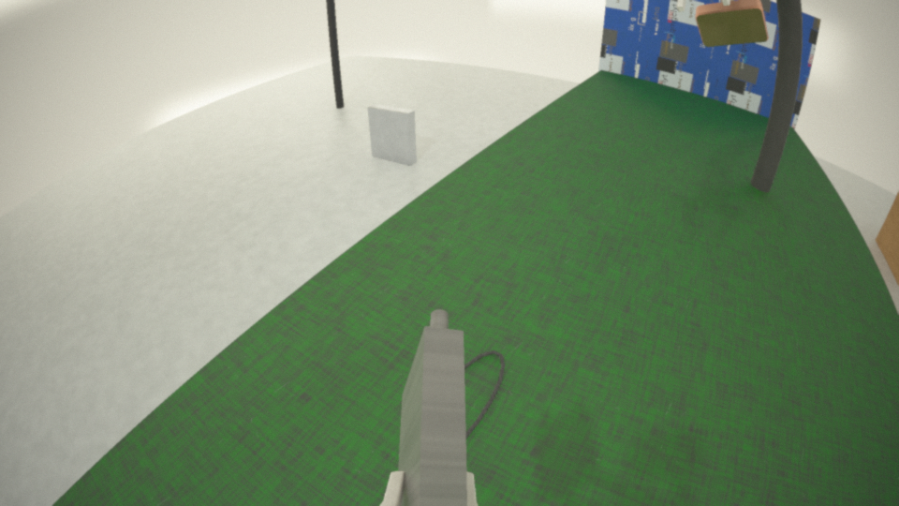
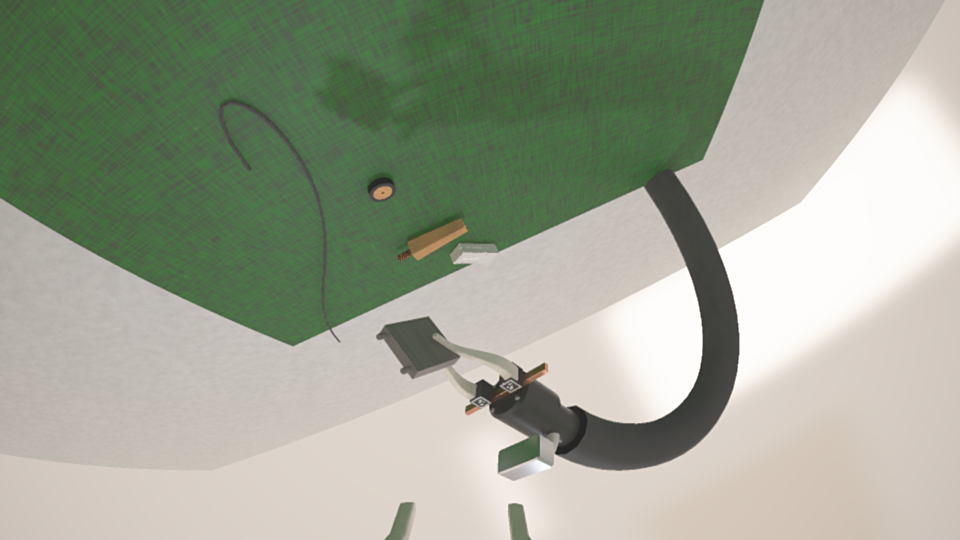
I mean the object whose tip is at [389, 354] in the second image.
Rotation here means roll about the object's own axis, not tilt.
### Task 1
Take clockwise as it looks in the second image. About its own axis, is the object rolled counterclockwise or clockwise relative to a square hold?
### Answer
Counterclockwise
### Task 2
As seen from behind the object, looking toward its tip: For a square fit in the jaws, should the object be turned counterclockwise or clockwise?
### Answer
Counterclockwise
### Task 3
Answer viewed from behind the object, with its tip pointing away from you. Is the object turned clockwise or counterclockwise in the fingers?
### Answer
Clockwise
